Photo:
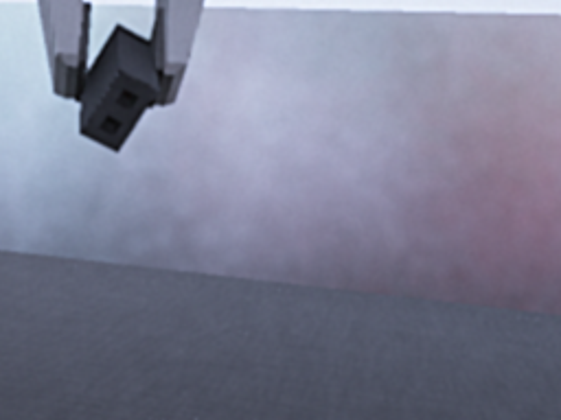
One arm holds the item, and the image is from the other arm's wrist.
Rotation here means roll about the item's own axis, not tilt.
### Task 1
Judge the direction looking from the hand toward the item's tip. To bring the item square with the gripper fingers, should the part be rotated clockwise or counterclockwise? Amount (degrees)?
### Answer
25 degrees clockwise
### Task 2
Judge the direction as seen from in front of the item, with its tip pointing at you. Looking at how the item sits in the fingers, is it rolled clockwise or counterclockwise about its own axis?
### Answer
clockwise
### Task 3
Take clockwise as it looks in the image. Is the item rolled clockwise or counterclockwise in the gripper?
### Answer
clockwise
